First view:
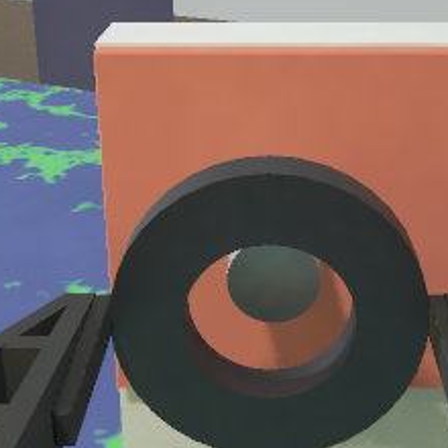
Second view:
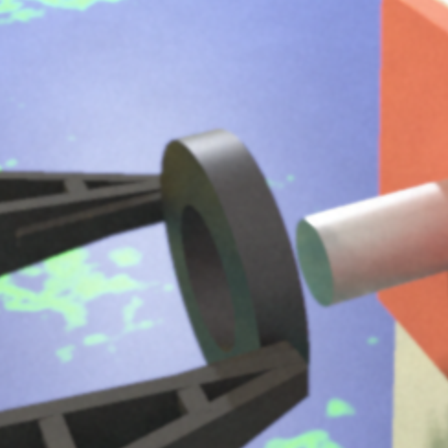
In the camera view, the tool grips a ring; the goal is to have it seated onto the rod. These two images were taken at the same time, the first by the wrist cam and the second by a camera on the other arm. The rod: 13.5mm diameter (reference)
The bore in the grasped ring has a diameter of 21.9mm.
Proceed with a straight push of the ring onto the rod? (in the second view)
Yes. It's lined up and straight, so push it straight on.
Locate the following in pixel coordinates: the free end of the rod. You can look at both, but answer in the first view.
[273, 281]
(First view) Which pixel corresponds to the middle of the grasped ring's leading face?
[270, 298]
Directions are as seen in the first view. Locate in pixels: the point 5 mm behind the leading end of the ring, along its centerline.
[269, 316]
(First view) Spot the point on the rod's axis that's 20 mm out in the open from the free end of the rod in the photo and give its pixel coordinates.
[272, 353]
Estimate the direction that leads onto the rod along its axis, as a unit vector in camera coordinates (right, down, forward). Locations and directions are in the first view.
[0.00, -0.36, 0.93]
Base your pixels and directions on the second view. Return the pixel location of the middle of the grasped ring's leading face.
[252, 266]
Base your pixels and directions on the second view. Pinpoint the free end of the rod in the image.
[313, 263]
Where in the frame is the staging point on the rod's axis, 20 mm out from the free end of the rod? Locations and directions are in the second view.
[186, 299]
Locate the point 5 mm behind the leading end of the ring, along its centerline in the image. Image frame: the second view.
[220, 275]
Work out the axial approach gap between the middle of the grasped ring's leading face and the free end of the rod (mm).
9.5 mm
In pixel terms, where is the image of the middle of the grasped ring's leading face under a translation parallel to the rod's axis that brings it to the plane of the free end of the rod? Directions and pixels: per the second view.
[312, 249]
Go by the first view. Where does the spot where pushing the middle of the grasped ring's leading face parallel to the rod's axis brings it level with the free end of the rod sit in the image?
[270, 267]
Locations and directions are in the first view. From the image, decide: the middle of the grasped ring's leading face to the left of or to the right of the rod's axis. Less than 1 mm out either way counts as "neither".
neither
